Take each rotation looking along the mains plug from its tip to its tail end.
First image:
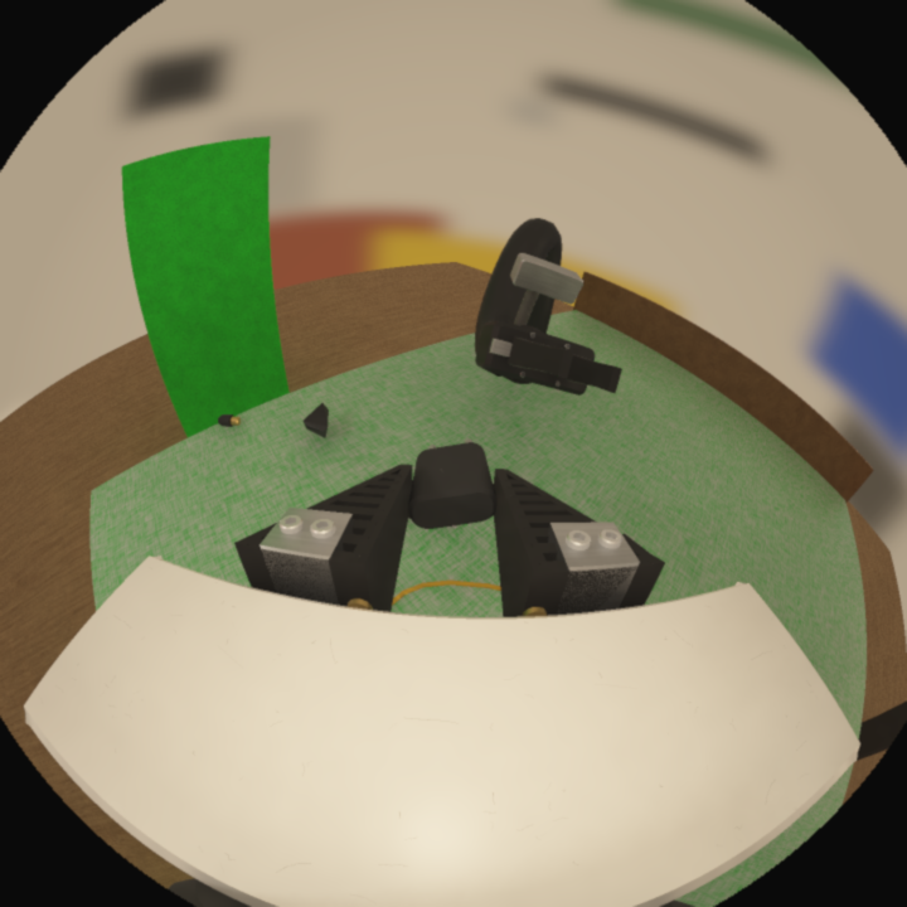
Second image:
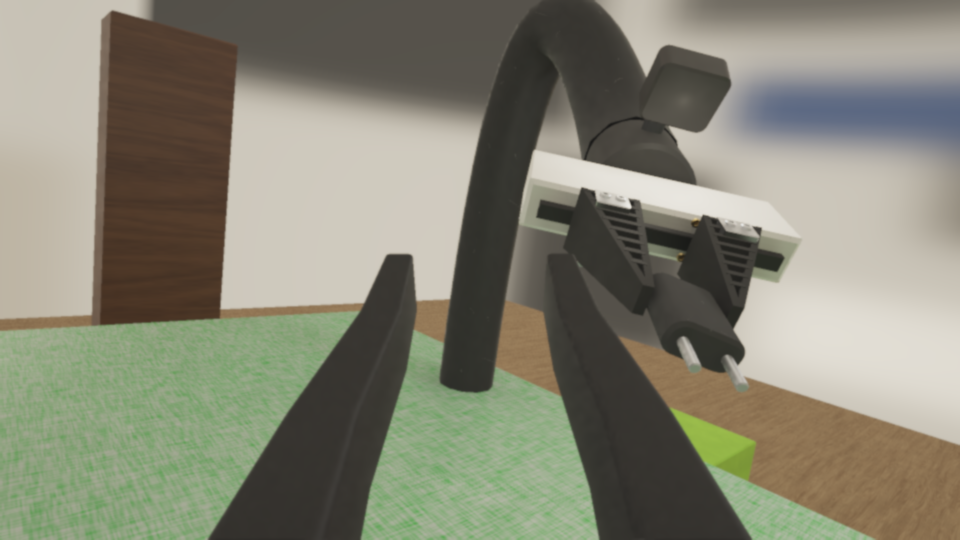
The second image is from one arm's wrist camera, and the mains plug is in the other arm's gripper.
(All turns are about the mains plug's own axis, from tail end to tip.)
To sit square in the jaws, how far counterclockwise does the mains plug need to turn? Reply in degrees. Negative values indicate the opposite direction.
12
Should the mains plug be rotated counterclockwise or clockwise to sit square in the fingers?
counterclockwise
